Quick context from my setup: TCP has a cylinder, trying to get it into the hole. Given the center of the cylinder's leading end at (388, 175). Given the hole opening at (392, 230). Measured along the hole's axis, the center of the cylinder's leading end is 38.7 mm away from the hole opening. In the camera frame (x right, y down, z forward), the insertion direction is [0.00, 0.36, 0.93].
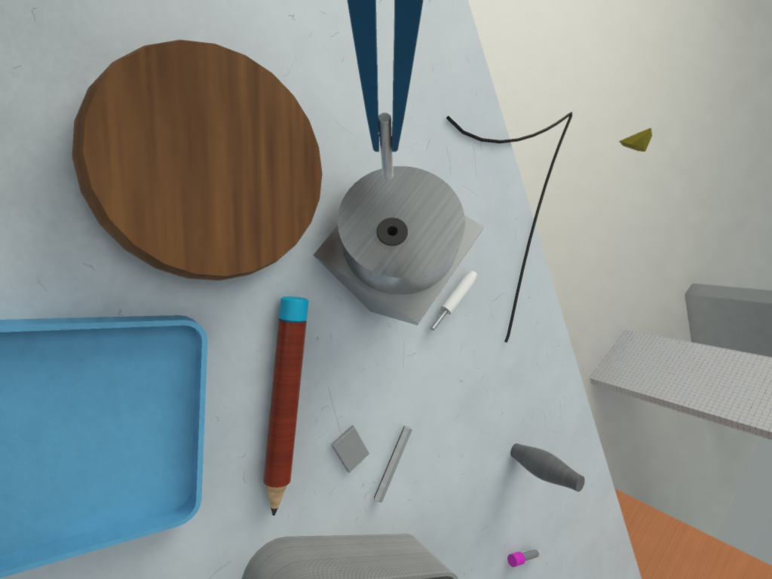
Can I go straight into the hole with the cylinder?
Not yet. Tilt the cylinder's back end 2 degrees right, pivoting on its tip. Move the cylinder 2.5 mm right and 6.0 mm toward the camera. Then guide it straight in.
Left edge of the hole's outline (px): (387, 230)
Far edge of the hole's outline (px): (392, 226)
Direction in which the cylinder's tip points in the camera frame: [0.04, 0.36, 0.93]
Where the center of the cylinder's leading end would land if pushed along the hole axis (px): (387, 220)
